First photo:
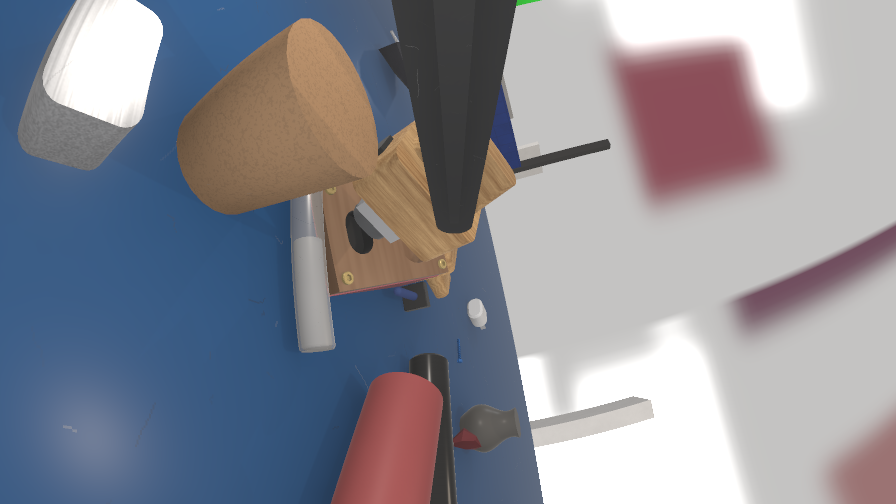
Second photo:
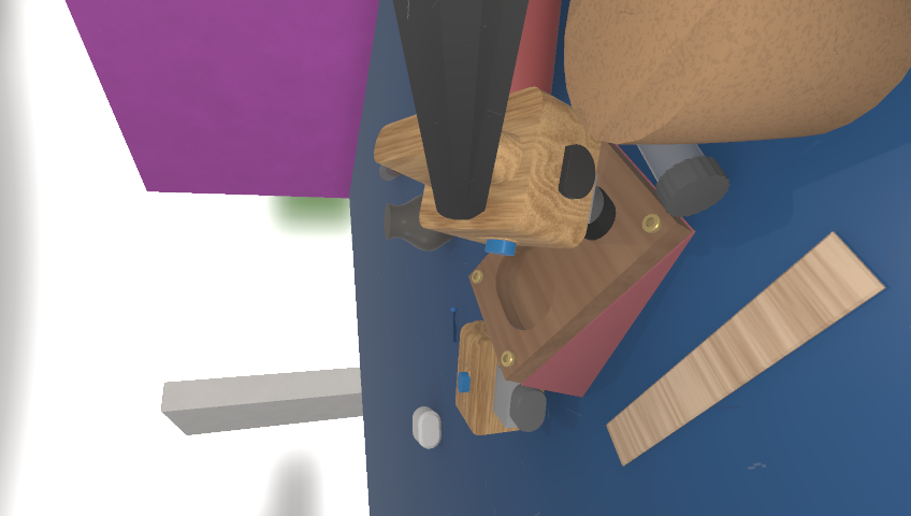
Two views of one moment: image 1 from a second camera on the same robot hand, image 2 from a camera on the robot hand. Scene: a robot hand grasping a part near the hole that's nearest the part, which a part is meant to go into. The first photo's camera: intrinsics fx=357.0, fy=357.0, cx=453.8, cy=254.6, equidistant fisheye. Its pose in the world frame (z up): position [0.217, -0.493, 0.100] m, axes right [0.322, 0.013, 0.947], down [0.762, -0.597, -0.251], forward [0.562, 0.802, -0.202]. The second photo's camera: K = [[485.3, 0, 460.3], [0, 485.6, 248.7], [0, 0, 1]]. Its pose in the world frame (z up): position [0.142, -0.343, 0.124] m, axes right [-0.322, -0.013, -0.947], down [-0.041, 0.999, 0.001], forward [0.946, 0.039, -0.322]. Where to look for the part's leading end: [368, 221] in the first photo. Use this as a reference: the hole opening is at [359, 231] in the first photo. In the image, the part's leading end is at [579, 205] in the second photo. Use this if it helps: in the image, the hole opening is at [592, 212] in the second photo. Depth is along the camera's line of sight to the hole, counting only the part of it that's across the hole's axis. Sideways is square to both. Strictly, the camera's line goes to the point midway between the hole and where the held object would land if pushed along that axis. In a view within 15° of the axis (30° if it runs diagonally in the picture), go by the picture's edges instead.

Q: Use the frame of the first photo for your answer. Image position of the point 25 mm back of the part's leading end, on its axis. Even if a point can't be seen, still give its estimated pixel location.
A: [406, 199]

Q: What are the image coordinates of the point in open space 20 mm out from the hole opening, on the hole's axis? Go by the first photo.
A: [386, 219]

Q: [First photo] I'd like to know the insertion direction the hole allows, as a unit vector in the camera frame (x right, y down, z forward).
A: [-0.79, 0.24, 0.57]

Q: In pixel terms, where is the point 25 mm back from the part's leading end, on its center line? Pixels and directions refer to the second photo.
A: [527, 185]

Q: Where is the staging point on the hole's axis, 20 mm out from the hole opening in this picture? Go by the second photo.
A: [553, 192]

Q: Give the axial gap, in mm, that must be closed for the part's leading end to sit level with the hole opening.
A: 9 mm

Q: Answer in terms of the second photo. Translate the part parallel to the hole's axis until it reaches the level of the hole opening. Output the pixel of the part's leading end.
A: [596, 214]

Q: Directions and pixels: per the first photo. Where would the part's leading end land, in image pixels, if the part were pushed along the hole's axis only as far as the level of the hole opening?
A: [357, 227]

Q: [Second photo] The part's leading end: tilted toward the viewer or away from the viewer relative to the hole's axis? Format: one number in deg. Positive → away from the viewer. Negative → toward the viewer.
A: 4

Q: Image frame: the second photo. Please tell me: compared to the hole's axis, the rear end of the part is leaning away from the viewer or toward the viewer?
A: Toward

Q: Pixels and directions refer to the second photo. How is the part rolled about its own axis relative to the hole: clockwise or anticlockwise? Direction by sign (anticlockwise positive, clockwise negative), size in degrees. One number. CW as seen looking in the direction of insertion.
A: 42

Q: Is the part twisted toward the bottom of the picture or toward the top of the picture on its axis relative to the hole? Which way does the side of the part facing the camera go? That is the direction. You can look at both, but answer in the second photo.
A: Up

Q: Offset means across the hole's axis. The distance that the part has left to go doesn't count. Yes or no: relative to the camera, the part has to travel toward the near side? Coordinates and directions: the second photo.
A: No

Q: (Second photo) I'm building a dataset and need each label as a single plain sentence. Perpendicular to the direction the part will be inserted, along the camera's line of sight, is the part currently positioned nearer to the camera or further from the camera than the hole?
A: It is positioned nearer to the camera.

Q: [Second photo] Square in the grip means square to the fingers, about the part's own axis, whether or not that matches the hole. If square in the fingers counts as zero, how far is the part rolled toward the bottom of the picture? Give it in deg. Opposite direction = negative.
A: 23

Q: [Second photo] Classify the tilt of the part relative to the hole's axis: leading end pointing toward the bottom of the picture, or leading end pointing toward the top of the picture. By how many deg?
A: 4 degrees up

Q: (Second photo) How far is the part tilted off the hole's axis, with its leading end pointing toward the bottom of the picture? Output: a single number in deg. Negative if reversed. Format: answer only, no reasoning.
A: -4

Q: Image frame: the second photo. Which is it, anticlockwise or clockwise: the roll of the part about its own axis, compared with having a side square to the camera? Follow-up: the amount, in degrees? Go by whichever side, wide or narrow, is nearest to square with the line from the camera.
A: 18 degrees anticlockwise
